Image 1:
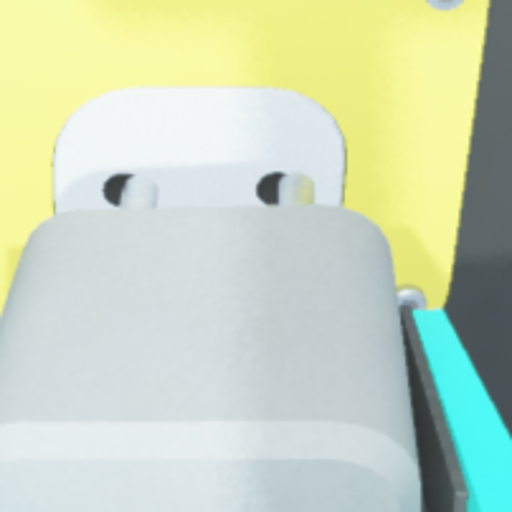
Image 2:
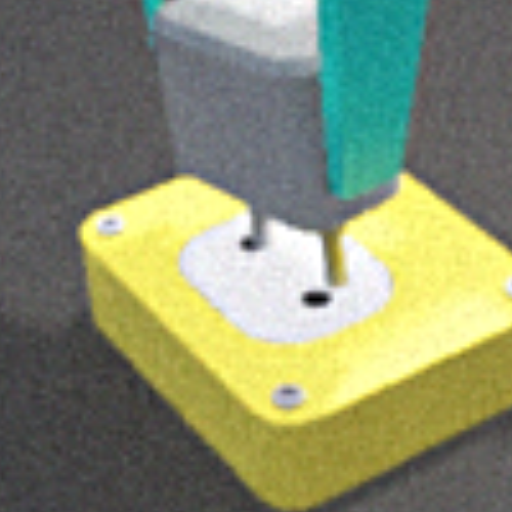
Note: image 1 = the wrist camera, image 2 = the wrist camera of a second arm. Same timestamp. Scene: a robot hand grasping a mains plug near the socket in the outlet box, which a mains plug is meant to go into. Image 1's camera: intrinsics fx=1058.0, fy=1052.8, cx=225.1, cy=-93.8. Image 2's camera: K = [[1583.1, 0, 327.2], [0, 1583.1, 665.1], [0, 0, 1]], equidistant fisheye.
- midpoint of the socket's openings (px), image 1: (200, 189)
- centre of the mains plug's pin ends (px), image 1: (218, 186)
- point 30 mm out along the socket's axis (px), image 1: (211, 376)
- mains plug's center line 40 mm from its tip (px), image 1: (189, 476)
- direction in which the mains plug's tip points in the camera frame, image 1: [0.06, -0.39, 0.92]
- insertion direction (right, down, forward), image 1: [-0.06, -0.36, 0.93]
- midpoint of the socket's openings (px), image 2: (284, 270)
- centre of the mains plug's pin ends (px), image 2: (300, 263)
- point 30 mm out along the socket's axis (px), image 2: (277, 120)
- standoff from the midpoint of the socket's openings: 2.0 mm
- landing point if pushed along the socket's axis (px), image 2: (300, 272)
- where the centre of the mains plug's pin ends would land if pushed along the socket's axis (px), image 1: (218, 176)
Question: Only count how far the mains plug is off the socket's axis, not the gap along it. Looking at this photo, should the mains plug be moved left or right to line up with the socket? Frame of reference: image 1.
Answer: It should be moved left.
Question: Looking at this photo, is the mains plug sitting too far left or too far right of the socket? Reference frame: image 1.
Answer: It's sitting too far right.
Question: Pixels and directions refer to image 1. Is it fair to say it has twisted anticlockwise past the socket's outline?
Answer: Yes
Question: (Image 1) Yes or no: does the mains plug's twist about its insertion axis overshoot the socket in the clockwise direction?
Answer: No
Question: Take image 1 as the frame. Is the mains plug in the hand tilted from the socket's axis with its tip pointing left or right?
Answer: right
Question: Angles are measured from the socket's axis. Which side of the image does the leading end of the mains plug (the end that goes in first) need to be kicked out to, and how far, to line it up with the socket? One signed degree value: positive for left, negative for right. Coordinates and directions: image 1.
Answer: 7°
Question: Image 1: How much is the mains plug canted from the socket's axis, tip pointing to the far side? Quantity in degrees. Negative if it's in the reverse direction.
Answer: -1
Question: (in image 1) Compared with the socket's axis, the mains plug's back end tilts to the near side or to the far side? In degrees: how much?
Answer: far side, 1°
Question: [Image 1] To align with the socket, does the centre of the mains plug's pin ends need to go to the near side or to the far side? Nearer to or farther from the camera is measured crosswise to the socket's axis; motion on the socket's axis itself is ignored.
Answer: far side
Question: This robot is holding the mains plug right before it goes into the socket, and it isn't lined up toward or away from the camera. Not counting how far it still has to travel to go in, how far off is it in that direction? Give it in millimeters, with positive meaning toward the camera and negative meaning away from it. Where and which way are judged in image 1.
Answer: +1.7 mm
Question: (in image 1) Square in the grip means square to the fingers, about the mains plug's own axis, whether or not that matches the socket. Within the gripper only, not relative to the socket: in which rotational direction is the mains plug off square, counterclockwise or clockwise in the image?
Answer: Counterclockwise
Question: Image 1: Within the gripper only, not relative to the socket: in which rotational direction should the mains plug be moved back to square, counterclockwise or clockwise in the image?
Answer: Clockwise
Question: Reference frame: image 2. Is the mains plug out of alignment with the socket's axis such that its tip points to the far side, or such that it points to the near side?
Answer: near side
